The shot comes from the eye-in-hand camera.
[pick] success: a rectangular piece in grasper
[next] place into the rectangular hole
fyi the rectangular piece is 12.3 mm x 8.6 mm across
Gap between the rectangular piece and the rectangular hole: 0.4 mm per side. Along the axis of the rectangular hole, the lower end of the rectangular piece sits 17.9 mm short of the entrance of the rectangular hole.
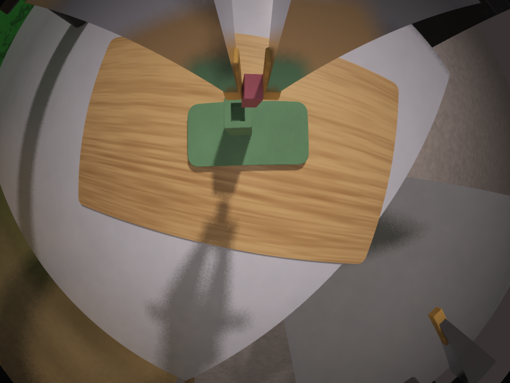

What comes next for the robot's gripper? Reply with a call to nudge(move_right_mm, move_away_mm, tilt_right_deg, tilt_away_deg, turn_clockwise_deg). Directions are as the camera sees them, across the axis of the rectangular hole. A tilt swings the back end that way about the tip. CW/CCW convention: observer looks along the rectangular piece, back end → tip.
nudge(-8.4, -3.2, -4, 9, -1)
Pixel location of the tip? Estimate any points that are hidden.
(248, 97)
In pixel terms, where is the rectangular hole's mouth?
(237, 111)
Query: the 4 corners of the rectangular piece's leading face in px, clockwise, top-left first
(241, 87), (256, 87), (256, 107), (241, 107)
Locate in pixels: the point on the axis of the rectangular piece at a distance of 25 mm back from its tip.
(253, 87)
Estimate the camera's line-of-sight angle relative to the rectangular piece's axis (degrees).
11.5 deg
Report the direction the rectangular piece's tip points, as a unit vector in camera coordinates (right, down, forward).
[-0.12, -0.27, 0.96]
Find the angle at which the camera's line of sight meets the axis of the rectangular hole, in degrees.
14.8 deg
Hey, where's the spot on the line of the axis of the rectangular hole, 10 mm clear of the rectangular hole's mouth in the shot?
(236, 108)
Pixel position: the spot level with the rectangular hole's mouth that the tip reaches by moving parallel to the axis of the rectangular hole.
(249, 105)
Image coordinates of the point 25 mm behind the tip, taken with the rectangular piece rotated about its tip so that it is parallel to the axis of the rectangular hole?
(248, 81)
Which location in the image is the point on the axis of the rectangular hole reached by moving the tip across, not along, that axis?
(235, 104)
